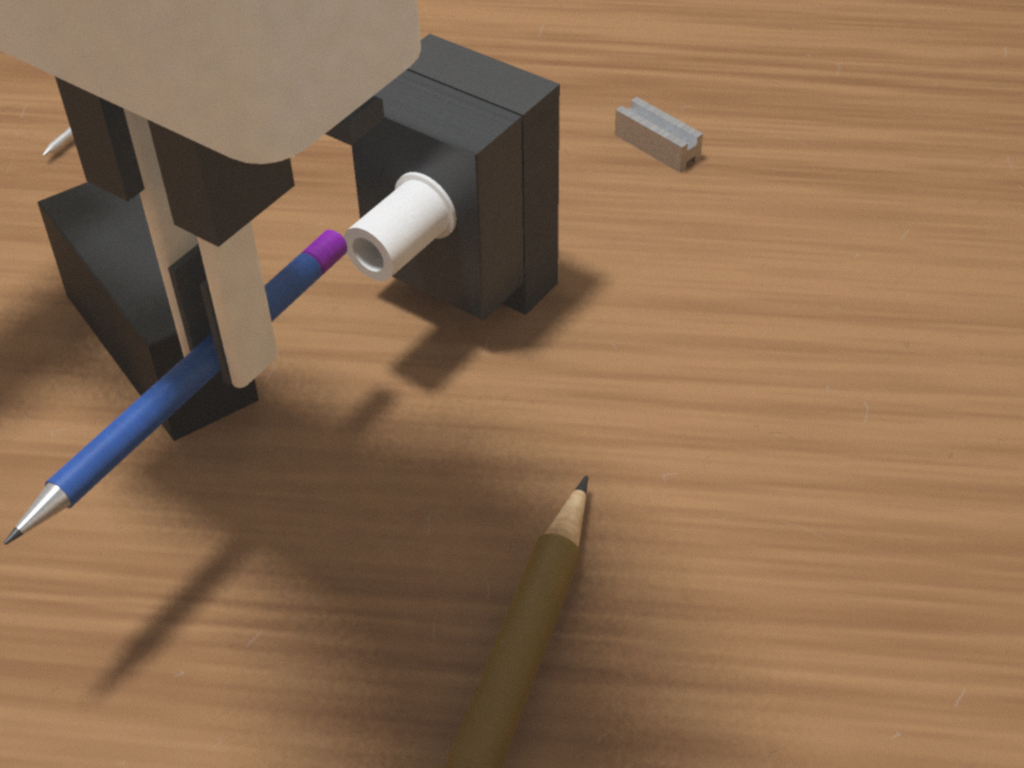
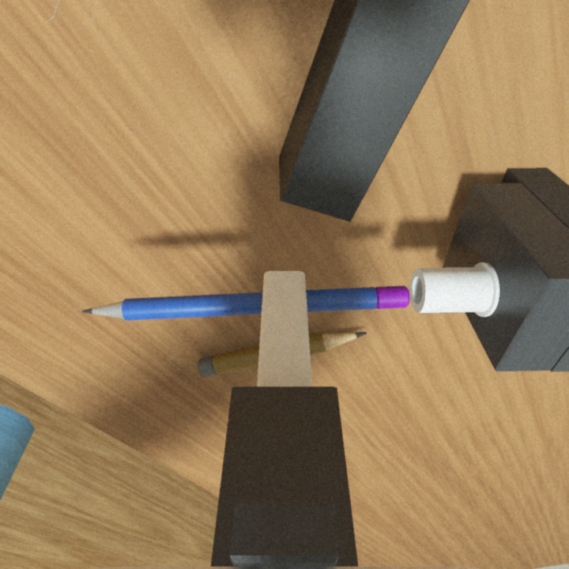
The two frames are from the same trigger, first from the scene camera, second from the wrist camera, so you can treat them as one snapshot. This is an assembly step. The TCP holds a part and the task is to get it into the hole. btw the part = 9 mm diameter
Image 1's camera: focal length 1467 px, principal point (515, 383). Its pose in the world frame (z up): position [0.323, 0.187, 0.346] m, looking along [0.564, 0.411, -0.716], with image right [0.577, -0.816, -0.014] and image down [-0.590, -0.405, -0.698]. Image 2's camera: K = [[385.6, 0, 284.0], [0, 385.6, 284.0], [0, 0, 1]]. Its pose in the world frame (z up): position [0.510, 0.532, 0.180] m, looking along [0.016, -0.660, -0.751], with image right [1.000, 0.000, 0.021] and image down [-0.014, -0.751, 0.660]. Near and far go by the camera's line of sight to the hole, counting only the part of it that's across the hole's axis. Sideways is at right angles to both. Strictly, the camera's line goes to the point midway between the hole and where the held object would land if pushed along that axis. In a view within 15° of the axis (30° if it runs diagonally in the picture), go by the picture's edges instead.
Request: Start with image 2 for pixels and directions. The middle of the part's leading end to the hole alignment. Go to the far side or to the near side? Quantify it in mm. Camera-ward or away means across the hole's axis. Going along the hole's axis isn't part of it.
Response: Far side, 9 mm
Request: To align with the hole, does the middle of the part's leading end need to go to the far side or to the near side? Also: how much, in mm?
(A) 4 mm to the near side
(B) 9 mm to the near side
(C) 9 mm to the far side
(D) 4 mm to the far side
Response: C
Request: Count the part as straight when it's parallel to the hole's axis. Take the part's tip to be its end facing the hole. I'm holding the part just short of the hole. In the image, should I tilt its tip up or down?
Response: Down
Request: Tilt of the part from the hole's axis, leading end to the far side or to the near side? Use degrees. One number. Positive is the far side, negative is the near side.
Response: -2
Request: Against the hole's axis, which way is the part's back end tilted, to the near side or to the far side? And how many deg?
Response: Far side, 2 deg
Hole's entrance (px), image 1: (368, 254)
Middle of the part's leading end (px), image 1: (337, 240)
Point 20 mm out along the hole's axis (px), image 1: (324, 291)
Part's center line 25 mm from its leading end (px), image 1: (284, 289)
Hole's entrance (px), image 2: (417, 290)
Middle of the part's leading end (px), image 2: (407, 296)
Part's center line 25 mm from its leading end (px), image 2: (345, 299)
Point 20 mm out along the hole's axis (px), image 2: (370, 291)
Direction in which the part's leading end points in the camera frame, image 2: [1.00, -0.05, -0.02]
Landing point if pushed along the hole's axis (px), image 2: (425, 296)
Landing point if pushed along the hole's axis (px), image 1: (353, 227)
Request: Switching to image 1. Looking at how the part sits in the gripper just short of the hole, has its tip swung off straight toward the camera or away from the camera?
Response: Its tip has swung 2° away from the camera.
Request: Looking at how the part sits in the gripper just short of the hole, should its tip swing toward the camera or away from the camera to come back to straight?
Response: Its tip should swing 2° toward the camera.
